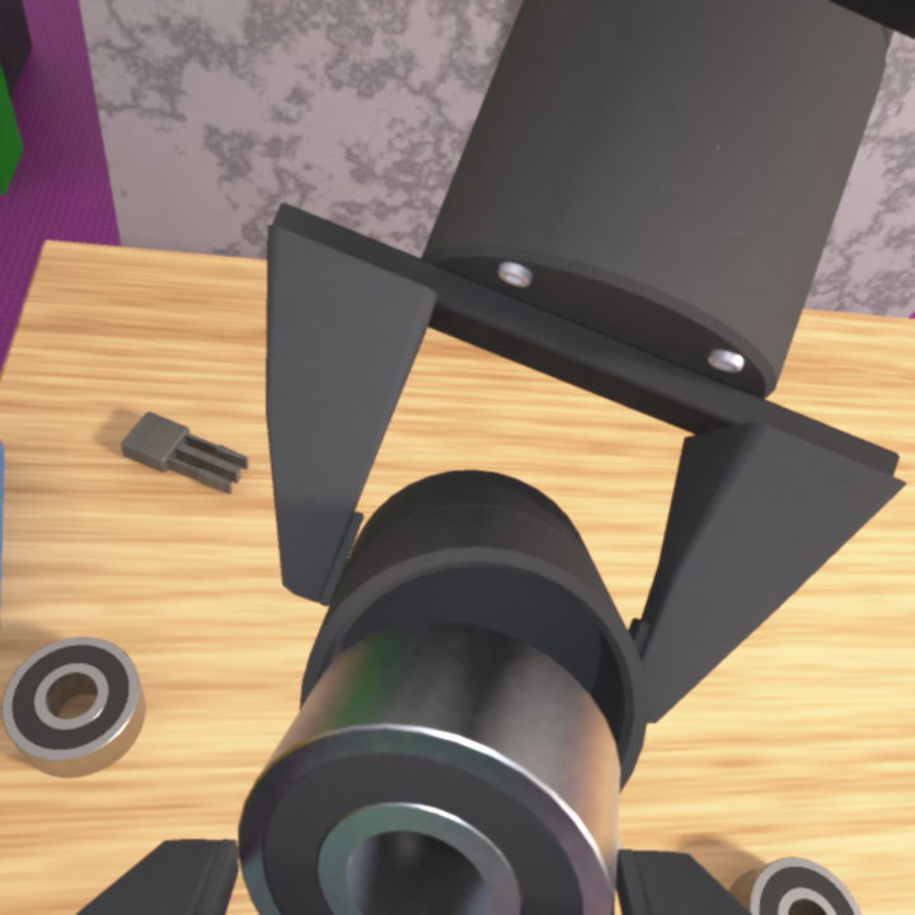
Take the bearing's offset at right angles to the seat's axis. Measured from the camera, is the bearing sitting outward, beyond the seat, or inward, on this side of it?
Outward
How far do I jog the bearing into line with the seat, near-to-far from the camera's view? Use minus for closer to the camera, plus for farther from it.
-3 mm
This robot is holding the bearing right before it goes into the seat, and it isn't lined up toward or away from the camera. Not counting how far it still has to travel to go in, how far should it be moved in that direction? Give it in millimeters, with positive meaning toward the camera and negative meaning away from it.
+3 mm
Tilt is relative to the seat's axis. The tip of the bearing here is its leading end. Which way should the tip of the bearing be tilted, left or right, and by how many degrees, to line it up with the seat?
Left, 12.3 degrees
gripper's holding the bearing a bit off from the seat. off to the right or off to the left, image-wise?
to the left
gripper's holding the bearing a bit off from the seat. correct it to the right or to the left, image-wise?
to the right
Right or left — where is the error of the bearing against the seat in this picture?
Left
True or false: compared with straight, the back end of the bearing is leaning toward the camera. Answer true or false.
false
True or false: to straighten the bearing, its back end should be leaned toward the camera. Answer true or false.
true
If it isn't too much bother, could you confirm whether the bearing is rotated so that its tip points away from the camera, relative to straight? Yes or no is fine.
No
